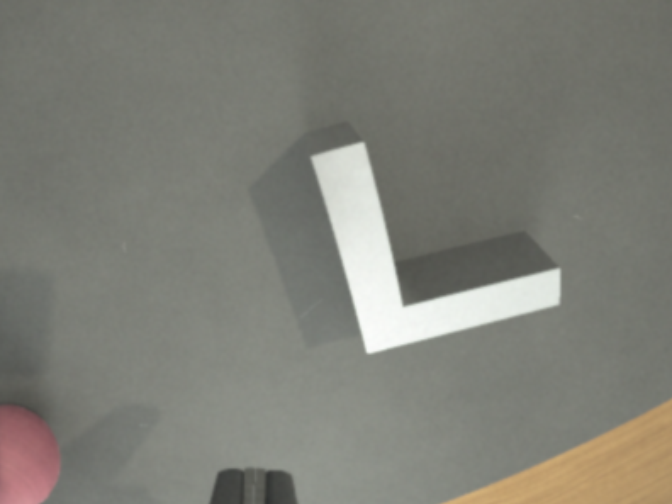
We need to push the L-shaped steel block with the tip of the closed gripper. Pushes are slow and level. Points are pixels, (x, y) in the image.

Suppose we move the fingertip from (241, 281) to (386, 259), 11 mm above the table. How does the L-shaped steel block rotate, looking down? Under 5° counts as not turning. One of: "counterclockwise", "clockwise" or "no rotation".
no rotation
